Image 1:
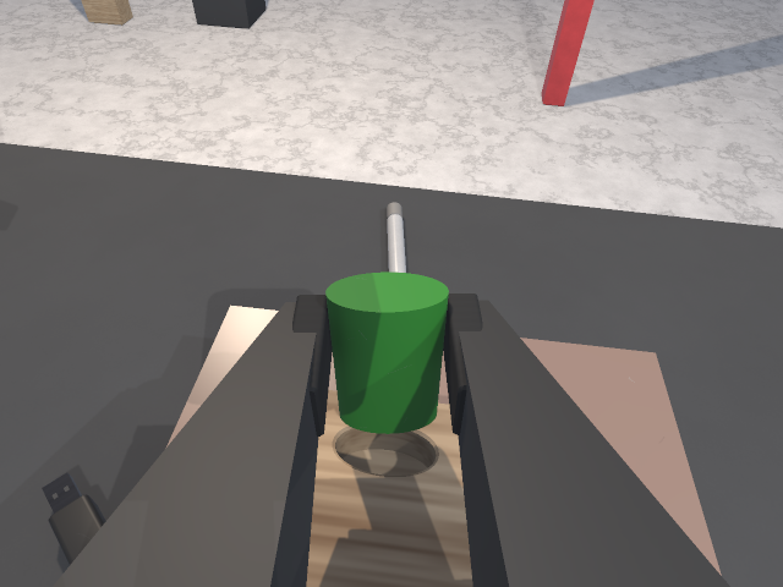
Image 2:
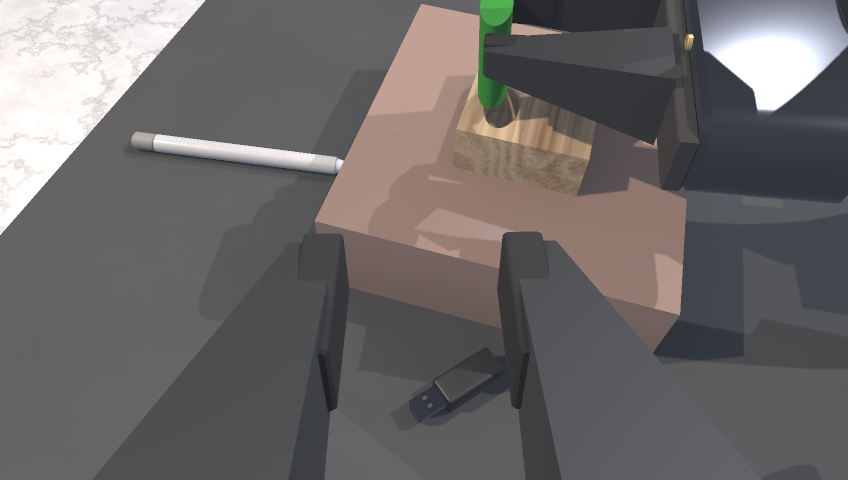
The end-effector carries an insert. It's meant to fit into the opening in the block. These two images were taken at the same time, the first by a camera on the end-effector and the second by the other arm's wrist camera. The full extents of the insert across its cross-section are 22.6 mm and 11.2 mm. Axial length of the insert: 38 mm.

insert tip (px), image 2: [492, 88]
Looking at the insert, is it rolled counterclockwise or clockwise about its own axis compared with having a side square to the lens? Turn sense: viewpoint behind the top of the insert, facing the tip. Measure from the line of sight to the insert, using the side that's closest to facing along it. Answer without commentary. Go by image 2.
clockwise
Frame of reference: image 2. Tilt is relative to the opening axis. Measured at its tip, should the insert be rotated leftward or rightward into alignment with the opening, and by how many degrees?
Leftward, 5°
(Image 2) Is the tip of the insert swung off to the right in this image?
Yes.
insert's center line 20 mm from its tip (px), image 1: [387, 355]
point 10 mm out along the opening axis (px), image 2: [505, 86]
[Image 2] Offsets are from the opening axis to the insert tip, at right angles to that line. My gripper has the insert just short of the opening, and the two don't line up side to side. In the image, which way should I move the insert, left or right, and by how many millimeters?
Right, 4.8 mm
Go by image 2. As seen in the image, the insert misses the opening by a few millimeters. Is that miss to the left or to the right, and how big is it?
To the left, 4.8 mm
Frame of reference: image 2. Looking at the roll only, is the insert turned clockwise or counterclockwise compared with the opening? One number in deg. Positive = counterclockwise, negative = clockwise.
7
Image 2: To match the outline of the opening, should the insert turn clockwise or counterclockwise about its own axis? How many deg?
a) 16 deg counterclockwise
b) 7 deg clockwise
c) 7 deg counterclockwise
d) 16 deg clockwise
b
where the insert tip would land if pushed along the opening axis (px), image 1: [387, 429]
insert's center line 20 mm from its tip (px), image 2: [494, 46]
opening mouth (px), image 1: [385, 448]
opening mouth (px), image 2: [502, 105]
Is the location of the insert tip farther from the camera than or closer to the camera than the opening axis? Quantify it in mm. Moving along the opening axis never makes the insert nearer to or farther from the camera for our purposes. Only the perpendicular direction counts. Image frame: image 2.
0.3 mm farther
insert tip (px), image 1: [388, 413]
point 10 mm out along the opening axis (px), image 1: [386, 426]
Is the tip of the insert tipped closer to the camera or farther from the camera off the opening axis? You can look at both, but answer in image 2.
farther
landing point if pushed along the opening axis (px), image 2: [490, 103]
